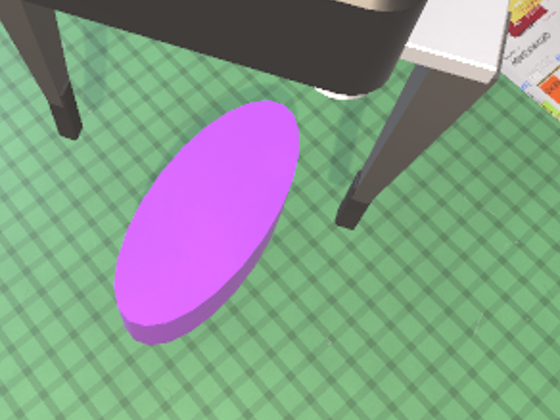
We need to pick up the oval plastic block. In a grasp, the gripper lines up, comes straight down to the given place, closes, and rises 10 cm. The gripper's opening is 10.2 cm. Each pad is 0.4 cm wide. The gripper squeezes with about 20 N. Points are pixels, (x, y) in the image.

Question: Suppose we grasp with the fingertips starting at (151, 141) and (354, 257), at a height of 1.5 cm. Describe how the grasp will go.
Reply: It's held firmly, and lifts cleanly.
